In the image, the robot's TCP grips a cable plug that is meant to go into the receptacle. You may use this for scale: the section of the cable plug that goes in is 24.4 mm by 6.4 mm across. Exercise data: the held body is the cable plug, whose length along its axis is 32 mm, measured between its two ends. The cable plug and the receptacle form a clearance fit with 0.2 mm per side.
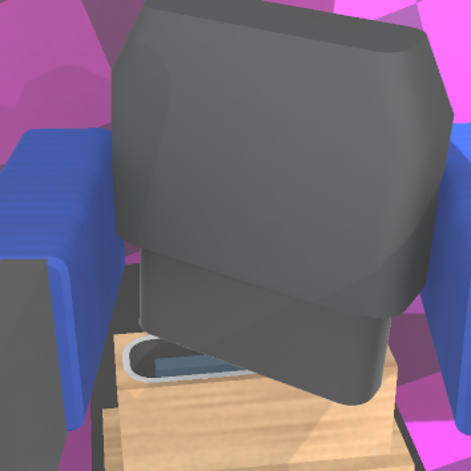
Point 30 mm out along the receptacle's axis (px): (250, 65)
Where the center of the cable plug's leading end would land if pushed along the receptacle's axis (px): (255, 380)

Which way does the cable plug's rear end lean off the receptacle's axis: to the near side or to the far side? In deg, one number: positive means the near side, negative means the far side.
-1

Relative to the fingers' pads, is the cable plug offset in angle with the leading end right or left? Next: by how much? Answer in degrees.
Left, 4°

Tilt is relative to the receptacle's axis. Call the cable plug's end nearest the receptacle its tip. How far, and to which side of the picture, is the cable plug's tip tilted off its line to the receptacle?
4° to the left

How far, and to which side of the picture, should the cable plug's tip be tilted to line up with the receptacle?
4° to the right

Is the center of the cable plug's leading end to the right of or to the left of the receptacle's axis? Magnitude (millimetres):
Right, 0.4 mm

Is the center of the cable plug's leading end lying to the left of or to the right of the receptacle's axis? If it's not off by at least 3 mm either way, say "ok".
ok
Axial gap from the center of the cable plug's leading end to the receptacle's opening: 3.3 mm
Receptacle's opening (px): (251, 349)

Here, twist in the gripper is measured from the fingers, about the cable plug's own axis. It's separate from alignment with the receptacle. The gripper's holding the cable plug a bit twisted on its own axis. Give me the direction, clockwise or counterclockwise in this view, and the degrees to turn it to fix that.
Counterclockwise, 27°

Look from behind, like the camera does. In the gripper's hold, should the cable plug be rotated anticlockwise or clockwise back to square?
It should be rotated anticlockwise by 27 degrees.
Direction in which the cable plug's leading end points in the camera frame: [-0.03, 0.87, 0.49]
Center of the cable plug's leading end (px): (255, 352)
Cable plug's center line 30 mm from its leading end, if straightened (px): (255, 47)

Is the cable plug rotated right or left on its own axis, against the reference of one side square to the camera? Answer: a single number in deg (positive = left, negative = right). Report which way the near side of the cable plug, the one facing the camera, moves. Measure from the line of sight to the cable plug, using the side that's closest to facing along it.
25

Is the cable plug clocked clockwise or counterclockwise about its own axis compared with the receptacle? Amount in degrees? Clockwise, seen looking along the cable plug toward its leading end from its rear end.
Clockwise, 37°

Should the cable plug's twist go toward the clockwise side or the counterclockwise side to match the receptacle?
counterclockwise

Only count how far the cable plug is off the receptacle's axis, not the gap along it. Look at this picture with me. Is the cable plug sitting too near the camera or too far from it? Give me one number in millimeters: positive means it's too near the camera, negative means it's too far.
+5.1 mm
